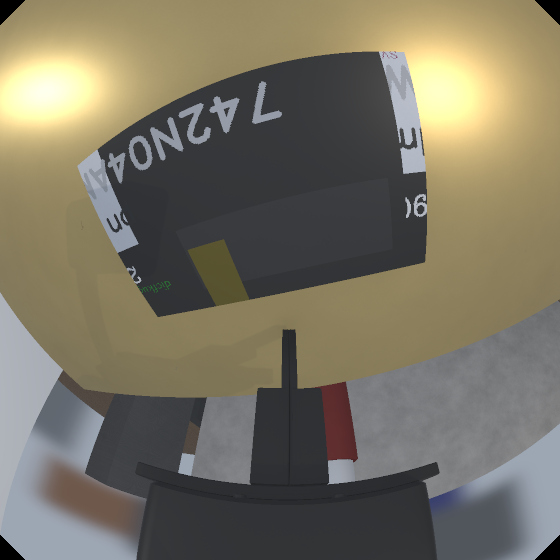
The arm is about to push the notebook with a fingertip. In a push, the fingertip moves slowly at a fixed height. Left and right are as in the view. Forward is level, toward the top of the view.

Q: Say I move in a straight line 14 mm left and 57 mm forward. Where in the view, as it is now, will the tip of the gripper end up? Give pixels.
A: (261, 245)

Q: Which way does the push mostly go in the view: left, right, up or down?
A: up

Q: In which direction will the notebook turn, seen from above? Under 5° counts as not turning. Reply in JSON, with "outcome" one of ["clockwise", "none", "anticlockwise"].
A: {"outcome": "none"}
